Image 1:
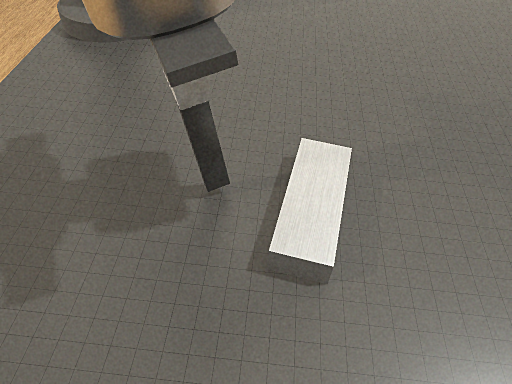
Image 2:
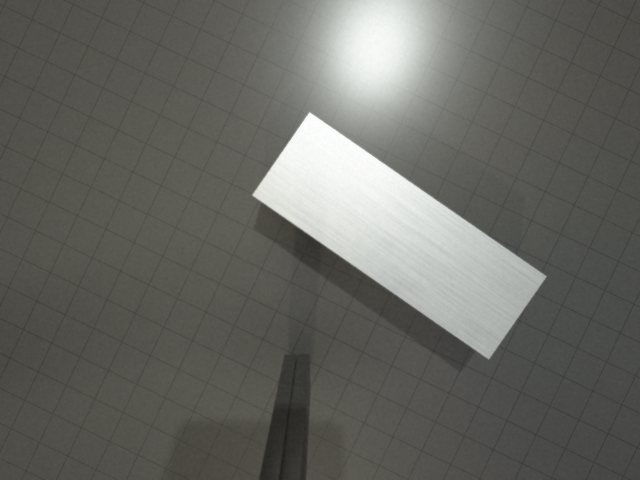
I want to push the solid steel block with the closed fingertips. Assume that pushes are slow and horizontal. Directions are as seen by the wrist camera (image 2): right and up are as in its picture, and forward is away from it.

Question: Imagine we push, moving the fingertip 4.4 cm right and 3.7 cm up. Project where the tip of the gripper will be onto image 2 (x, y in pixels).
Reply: [421, 267]

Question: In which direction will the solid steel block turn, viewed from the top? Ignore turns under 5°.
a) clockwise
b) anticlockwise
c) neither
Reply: b
